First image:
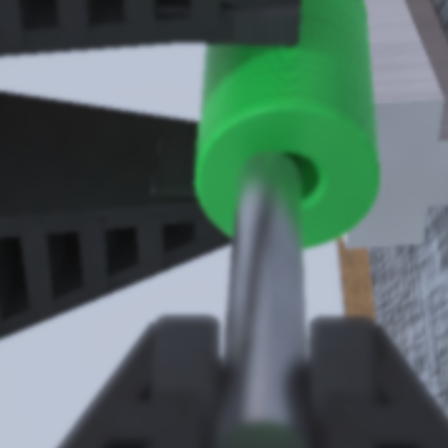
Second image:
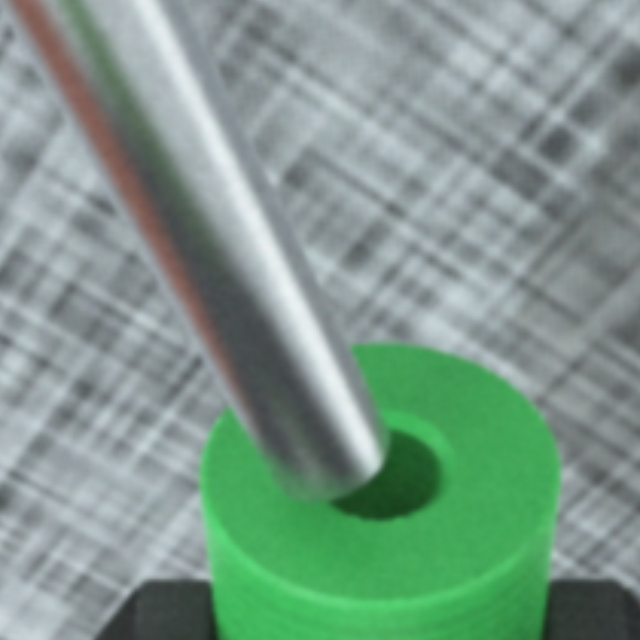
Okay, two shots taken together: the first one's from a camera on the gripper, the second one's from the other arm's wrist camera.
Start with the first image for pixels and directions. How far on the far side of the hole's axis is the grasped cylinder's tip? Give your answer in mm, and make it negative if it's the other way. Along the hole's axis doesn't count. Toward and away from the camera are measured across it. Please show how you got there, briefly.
The first image: tip at (268, 181), hole at (287, 183)
The second image: tip at (330, 452), hole at (378, 464)
Let g be the gap along the axis, d the offset away from the first image's camera, and s the offset to the right in the first image
s ≈ -2.3 mm
In the first image it looks -0.2 mm out along the axis: 0.61 g + 0.79 d + 0.01 s = -0.2
In the second image it looks -2.9 mm across the axis (right is positive): 1.0 d - 0.02 s = -2.9
Solving: g = 3.5 mm, d = -2.9 mm
Answer: -2.9
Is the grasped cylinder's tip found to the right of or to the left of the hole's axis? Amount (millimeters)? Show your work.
Tip at (268, 181), hole at (287, 183)
Gap along the axis ≈ 3.5 mm
Pushed straight in, it lands at (268, 163)
Its miss has a component of 18.7 px to the left
Scale that way ≈ 8.31 px/mm
Offset = 18.7 / 8.31 = 2.3 mm
Answer: 2.3 mm left
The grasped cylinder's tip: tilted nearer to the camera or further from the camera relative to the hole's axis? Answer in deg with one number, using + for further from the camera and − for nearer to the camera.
19
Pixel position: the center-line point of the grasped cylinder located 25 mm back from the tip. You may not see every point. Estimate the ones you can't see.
(266, 262)
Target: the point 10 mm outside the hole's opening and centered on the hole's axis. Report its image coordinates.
(287, 236)
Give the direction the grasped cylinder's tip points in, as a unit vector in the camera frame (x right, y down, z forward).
[0.08, -0.43, 0.90]
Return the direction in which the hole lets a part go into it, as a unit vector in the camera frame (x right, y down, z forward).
[0.06, -0.70, 0.71]
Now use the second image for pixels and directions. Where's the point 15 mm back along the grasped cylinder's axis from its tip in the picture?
(232, 267)
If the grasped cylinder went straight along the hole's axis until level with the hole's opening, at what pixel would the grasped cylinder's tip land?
(331, 492)
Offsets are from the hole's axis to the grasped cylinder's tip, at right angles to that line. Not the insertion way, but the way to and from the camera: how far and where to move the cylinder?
2.3 mm farther from the camera
